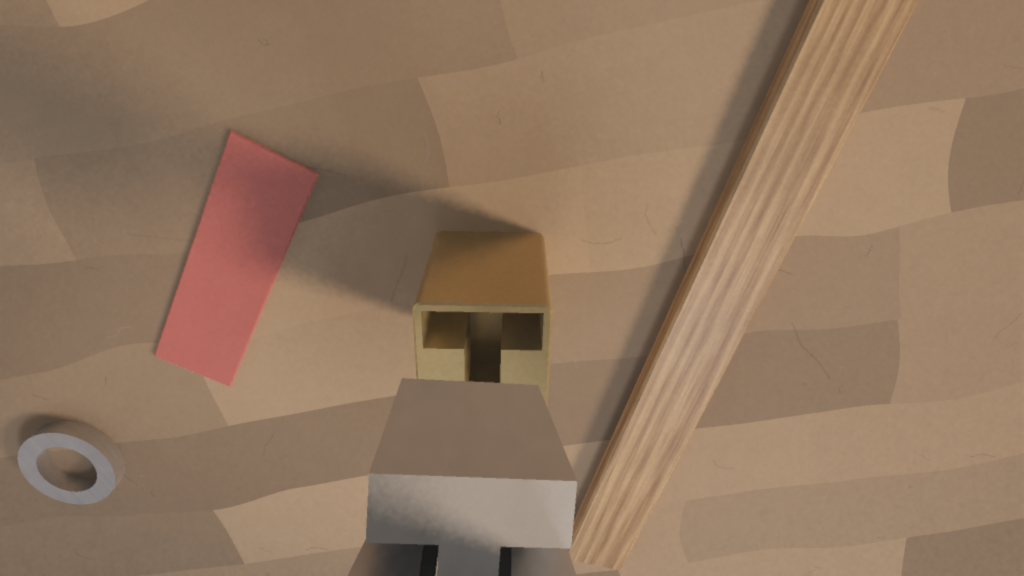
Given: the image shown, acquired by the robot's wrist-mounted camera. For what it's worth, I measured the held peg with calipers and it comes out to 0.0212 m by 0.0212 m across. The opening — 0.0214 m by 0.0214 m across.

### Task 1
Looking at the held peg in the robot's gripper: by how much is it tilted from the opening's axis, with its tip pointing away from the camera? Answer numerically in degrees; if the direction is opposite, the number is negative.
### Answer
19
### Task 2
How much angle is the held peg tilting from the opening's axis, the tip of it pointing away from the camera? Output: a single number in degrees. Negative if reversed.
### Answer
19
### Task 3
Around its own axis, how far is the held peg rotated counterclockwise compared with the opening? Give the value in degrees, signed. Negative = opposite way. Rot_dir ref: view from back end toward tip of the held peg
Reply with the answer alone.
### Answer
-4
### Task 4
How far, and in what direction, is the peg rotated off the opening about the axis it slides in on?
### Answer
4 degrees clockwise
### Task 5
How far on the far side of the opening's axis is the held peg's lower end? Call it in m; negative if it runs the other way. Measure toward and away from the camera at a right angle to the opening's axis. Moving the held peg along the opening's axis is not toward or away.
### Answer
0.003
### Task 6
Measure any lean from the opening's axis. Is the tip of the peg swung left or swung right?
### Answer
It's swung left.
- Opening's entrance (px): x=482, y=363
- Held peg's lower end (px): x=466, y=446
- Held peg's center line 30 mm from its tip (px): x=467, y=551
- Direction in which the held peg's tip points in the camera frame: [-0.08, -0.14, 0.99]
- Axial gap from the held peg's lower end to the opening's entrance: 0.019 m
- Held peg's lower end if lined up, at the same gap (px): x=476, y=430
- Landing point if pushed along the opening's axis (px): x=473, y=378
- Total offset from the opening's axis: 0.004 m
